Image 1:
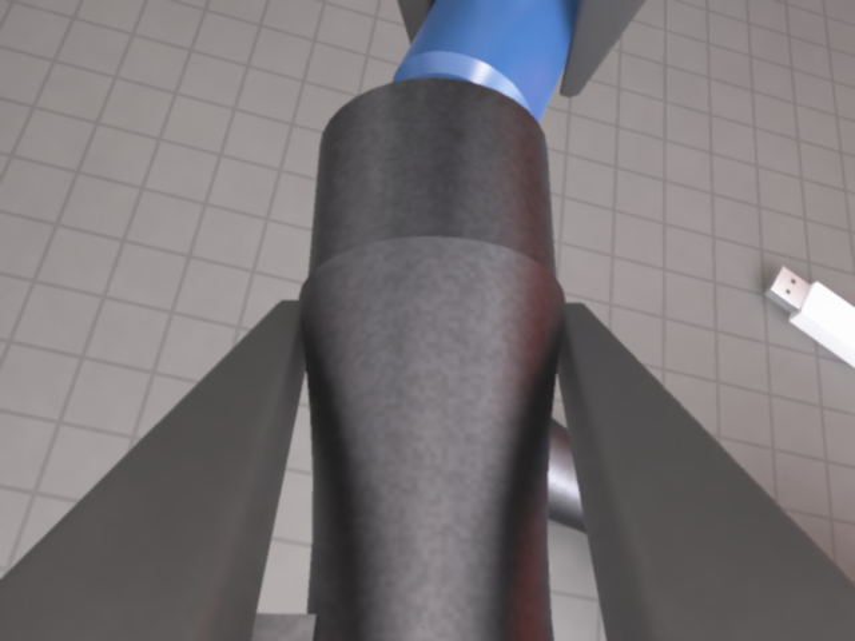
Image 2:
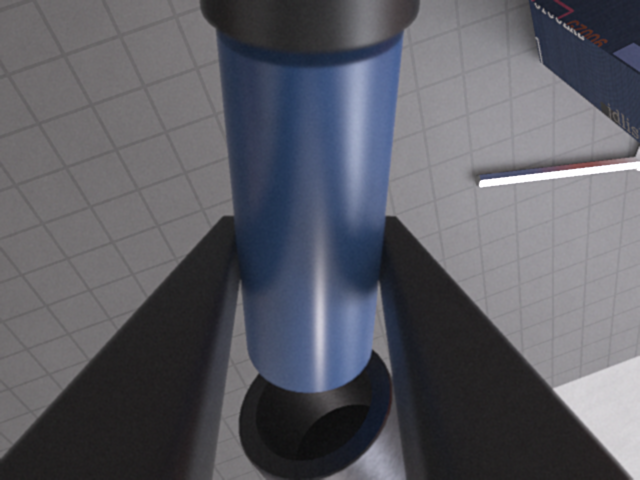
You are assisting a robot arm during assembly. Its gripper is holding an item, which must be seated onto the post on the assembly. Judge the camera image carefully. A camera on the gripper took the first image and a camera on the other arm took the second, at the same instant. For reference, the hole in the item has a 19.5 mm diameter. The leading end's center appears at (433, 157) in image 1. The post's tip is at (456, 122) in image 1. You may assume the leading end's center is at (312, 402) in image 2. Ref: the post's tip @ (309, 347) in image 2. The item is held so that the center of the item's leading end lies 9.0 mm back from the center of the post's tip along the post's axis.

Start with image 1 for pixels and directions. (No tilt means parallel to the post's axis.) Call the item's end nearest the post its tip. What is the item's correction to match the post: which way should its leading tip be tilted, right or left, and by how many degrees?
Right, 20 degrees
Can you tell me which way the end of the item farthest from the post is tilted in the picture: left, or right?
Right
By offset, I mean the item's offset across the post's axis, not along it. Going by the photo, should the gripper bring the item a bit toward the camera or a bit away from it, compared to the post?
A bit away from the camera, 4 mm.
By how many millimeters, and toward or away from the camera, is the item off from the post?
4 mm toward the camera.
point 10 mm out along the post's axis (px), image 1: (426, 182)
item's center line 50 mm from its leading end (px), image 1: (429, 612)
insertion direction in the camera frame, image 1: [0.37, -0.81, 0.46]
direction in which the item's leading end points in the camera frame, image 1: [0.01, -0.88, 0.47]
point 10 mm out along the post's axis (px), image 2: (309, 386)
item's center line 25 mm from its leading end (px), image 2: (361, 475)
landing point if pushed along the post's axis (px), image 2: (312, 366)
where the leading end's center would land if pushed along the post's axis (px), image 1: (461, 102)
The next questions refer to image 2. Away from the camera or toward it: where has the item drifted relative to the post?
Toward it
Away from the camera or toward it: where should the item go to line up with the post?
Away from it
